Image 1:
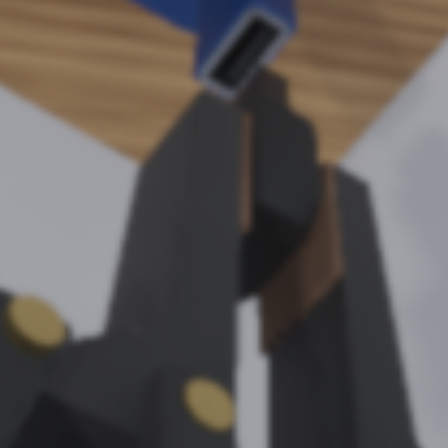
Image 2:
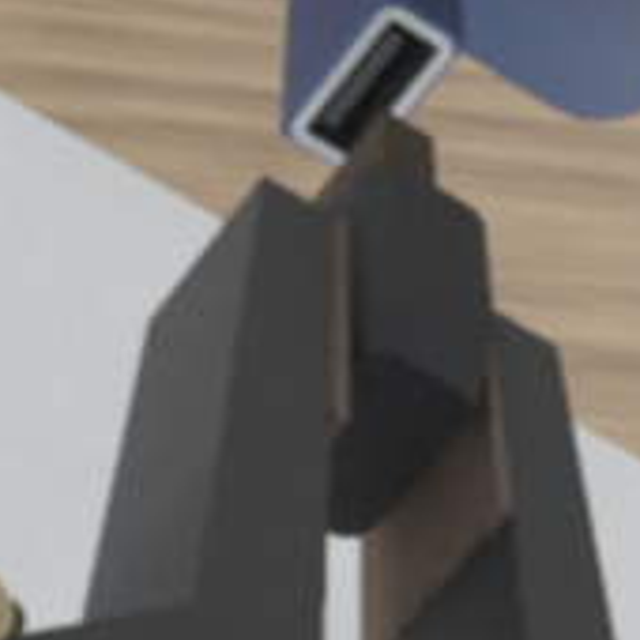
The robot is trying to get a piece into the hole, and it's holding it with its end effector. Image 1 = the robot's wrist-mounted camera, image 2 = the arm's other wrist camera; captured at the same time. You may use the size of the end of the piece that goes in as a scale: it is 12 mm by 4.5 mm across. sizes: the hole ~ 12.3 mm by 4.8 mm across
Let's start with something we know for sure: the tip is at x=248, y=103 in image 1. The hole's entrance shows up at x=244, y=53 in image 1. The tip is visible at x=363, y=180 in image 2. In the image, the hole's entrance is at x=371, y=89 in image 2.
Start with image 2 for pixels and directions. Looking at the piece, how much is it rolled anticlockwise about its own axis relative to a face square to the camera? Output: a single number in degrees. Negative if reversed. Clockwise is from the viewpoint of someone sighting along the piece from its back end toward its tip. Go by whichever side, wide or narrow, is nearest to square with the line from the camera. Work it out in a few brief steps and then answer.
Across its tip, its midline runs from x=337, y=165 to x=388, y=195
Square to the camera, that would run from x=332, y=180 to x=394, y=180
So it's rolled about 35° clockwise
Answer: -35
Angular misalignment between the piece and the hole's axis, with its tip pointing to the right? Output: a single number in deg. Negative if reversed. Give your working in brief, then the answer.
Tip at x=363, y=180
30 mm back along its center line: x=365, y=437
If it were straight, that would be at x=365, y=437
The difference has a component of 0.0 px to the right
At about 16.41 px/mm, that's 0.0 / 16.41 = 0.0 mm
Its back end leans asin(0.0 / 30) = 0° that way
Answer: 0
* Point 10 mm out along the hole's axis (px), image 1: x=243, y=91
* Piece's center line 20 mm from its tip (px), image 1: x=248, y=194
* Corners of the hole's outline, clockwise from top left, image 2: x=391, y=16, x=442, y=48, x=352, y=160, x=302, y=130
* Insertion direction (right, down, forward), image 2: [0.00, -0.48, 0.88]
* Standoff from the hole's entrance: 13.2 mm
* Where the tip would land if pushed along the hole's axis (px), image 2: x=362, y=92
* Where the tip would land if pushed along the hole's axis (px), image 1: x=249, y=52
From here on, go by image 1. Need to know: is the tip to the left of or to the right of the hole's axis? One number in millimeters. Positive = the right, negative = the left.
0.7
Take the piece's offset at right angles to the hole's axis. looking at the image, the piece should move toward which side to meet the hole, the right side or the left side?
the left side
